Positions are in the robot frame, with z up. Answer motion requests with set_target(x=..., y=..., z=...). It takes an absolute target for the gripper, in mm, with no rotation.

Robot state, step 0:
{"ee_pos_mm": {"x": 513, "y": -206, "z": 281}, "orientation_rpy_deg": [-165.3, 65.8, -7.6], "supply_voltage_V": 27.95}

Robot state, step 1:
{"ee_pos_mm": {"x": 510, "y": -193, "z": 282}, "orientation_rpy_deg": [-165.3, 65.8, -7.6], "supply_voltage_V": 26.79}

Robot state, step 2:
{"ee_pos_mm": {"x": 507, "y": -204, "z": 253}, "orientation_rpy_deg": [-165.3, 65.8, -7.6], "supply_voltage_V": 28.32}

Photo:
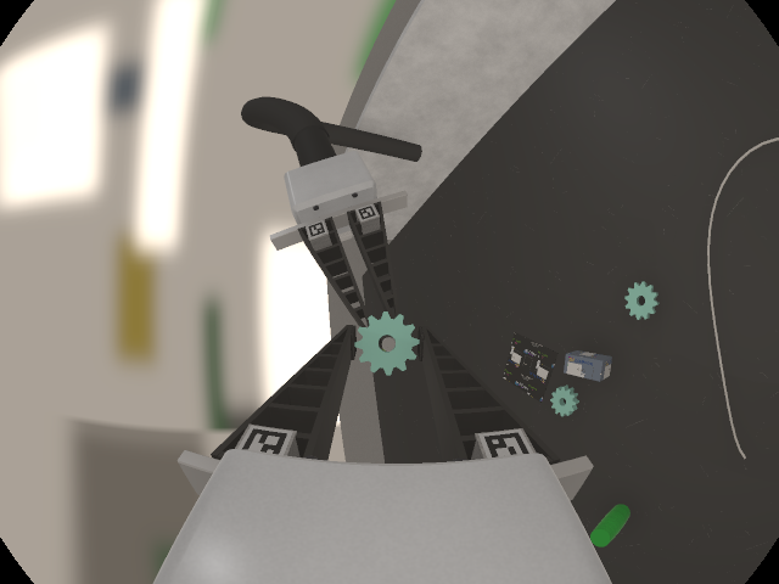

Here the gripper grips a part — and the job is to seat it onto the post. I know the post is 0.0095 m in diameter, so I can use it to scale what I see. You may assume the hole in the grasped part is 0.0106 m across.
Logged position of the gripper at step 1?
{"x": 510, "y": -193, "z": 282}
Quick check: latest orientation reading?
[-165.3, 65.8, -7.6]
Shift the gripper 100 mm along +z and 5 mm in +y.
set_target(x=507, y=-199, z=353)
